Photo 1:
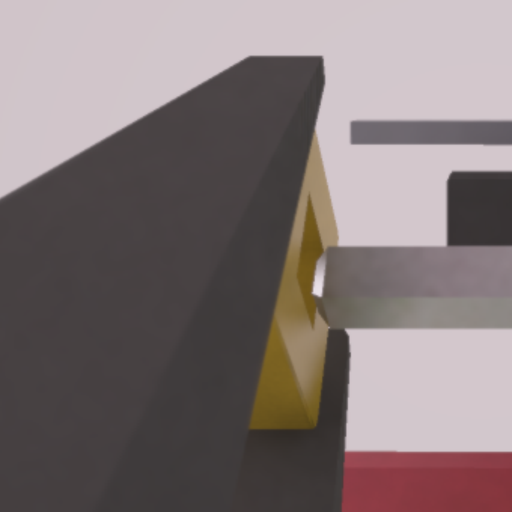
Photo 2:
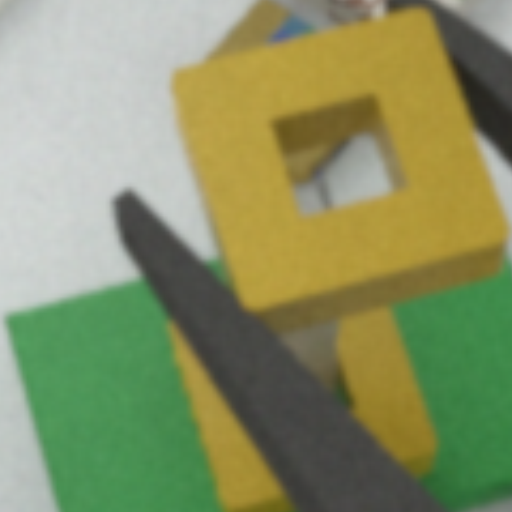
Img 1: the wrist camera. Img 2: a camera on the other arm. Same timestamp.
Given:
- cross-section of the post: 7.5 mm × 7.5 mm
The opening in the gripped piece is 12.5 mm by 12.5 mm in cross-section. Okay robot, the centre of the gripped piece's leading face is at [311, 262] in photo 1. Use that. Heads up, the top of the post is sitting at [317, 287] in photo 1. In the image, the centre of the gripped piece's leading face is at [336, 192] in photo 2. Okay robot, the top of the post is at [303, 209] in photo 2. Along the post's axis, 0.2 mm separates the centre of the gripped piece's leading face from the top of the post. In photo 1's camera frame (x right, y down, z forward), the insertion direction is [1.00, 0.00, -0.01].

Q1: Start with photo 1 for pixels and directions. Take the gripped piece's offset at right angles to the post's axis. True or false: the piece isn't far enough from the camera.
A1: True
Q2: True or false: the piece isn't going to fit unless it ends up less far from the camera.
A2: False
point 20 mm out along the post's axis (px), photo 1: [159, 287]
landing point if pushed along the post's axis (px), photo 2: [336, 193]
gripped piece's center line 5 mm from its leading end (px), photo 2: [337, 172]
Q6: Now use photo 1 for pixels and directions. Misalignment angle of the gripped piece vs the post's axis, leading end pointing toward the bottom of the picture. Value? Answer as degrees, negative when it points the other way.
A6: 0
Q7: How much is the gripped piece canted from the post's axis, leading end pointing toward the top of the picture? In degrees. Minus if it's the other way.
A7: 0
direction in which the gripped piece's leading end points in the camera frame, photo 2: [-0.05, 0.34, 0.94]
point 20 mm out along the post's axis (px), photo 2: [303, 124]
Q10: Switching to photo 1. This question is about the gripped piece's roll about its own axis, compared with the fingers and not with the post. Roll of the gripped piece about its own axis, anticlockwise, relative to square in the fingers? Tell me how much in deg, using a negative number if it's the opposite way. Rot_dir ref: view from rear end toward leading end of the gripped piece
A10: -24
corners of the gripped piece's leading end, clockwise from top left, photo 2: [171, 112], [421, 47], [505, 274], [246, 346]
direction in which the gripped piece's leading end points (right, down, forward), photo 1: [1.00, 0.00, 0.00]
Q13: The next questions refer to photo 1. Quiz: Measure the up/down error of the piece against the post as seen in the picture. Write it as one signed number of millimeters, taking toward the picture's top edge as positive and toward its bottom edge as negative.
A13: +3.1 mm
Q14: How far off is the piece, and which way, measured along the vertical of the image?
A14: 3.1 mm toward the top
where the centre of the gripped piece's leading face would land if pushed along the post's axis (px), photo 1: [313, 262]
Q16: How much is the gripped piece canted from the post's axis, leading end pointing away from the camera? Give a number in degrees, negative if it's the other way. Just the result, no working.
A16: 0
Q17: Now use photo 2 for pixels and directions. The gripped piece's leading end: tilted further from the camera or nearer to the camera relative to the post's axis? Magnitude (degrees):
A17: 0 degrees
